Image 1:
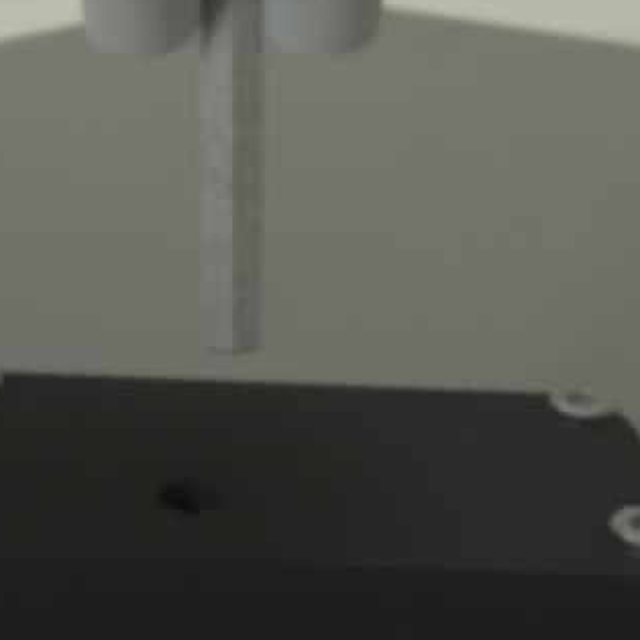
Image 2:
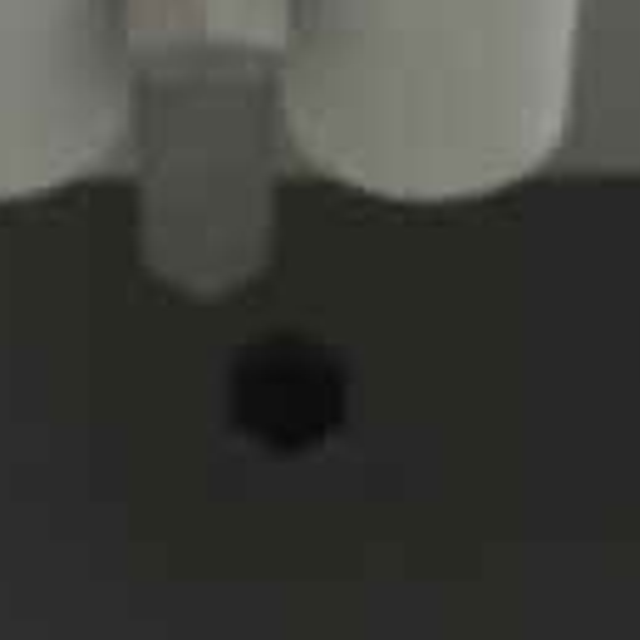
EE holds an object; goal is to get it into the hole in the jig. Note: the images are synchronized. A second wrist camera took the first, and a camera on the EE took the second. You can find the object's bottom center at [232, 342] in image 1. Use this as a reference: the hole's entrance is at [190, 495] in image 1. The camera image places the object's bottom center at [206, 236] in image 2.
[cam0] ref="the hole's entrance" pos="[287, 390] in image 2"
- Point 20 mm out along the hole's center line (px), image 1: [198, 298]
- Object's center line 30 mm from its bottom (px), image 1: [232, 14]
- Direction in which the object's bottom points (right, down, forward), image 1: [0.00, 0.98, 0.21]
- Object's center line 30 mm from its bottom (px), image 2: [206, 56]
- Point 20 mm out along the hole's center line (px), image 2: [278, 310]
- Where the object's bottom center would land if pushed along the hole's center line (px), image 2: [221, 313]
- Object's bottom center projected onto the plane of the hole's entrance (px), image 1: [224, 518]
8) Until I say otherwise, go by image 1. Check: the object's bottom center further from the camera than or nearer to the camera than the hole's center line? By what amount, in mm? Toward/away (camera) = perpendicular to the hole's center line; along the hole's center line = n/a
Nearer, 3.9 mm
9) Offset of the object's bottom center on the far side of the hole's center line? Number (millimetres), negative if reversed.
-3.9
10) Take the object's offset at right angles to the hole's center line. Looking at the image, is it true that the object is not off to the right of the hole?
No
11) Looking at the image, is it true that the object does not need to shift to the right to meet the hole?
Yes
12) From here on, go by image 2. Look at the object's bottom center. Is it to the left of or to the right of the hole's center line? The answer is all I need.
Left
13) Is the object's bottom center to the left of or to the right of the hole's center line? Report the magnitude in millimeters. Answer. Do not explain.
Left, 3.3 mm
